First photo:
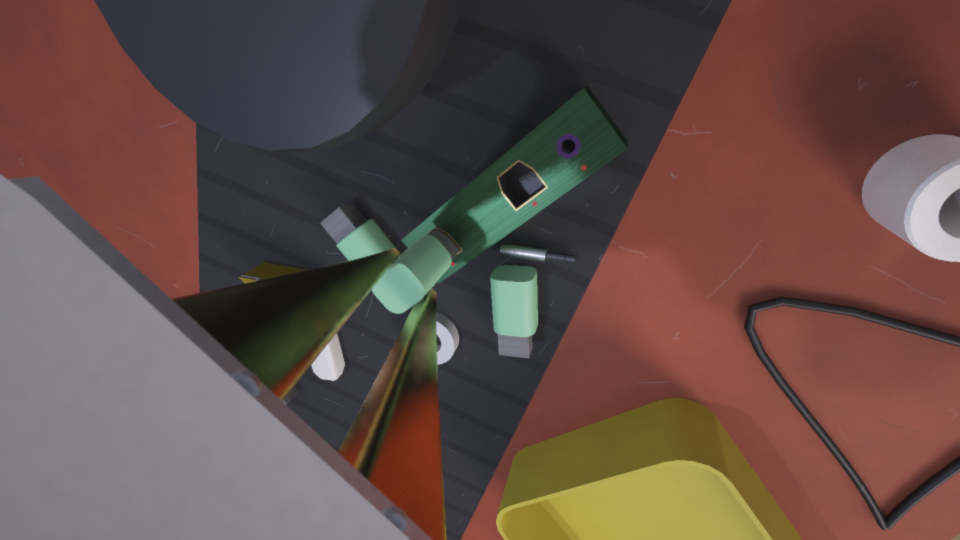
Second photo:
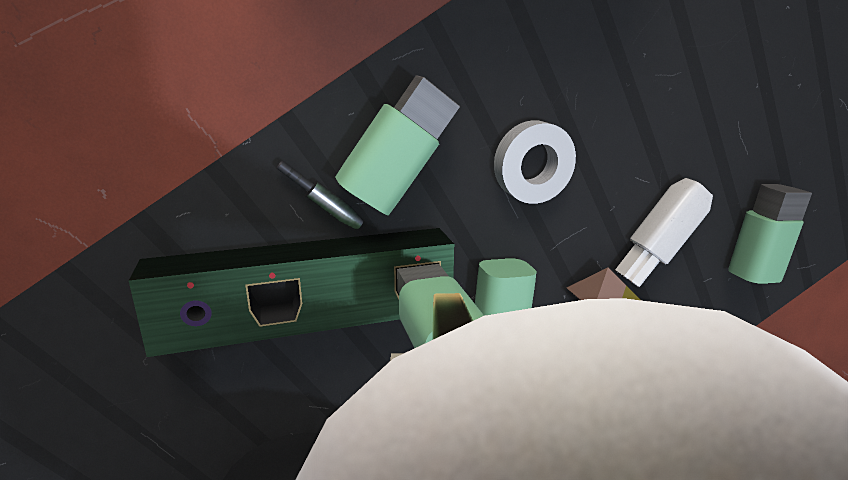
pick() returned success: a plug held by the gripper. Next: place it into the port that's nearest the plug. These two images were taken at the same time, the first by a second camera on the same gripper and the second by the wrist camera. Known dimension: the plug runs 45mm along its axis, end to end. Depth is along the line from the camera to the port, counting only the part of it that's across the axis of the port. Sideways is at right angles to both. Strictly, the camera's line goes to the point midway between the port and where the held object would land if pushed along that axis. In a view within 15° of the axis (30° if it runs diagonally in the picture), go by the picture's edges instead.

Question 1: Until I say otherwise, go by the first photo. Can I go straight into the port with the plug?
Yes. It's lined up and straight, so slide it straight in.
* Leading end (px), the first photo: (438, 247)
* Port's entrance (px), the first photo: (438, 246)
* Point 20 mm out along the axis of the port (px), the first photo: (422, 263)
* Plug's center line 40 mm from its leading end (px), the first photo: (402, 284)
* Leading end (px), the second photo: (418, 284)
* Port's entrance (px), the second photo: (417, 284)
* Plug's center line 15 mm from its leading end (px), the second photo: (430, 302)
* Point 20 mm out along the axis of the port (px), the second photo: (434, 309)
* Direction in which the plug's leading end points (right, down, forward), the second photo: [-0.28, -0.36, 0.89]
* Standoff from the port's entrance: 0.2 mm
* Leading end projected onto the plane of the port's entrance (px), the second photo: (418, 284)
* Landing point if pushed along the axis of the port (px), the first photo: (438, 246)
